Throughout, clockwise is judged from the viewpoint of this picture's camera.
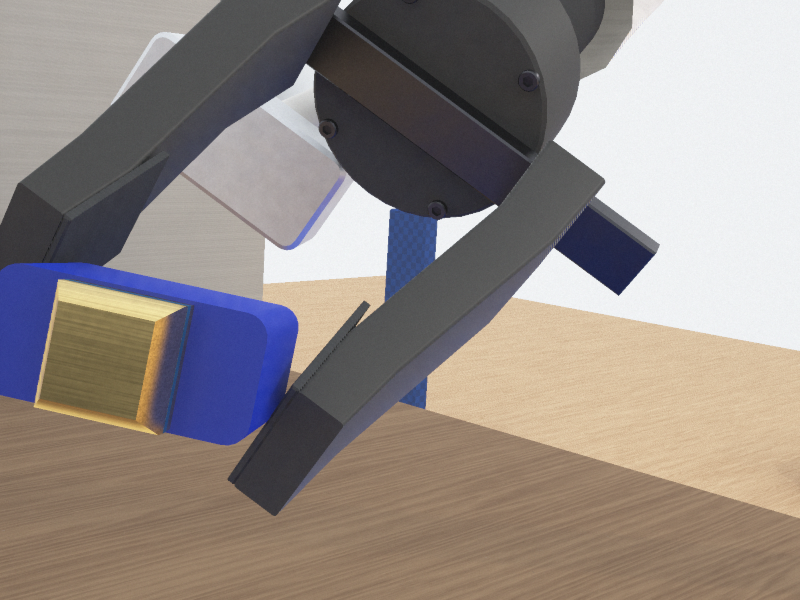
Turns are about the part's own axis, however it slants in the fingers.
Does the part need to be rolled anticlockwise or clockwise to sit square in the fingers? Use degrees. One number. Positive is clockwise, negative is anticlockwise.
25
